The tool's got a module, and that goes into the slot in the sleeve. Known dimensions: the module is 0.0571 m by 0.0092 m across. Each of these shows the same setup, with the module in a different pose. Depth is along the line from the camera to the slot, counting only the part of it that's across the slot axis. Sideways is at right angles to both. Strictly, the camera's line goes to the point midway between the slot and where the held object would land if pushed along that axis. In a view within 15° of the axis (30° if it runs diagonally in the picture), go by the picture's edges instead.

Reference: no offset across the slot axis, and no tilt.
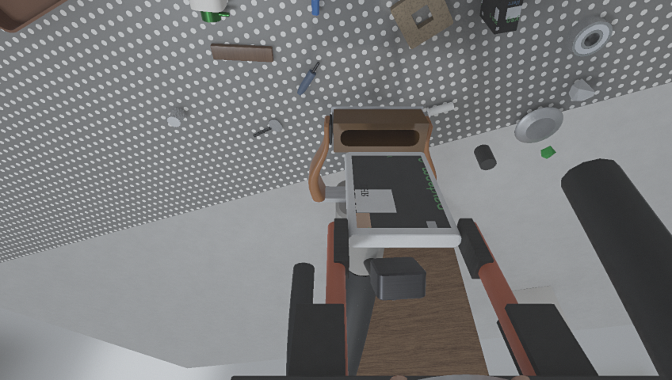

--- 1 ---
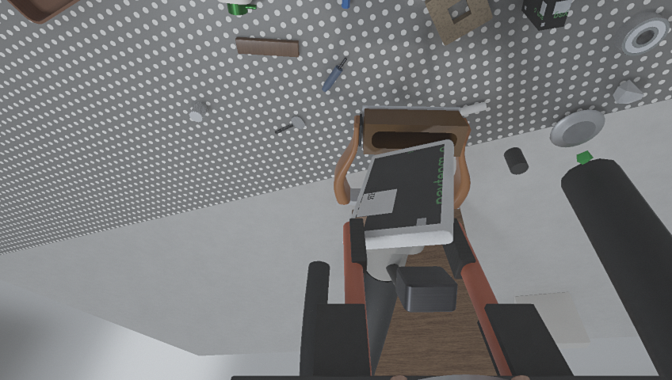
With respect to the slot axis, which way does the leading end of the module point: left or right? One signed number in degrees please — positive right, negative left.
13
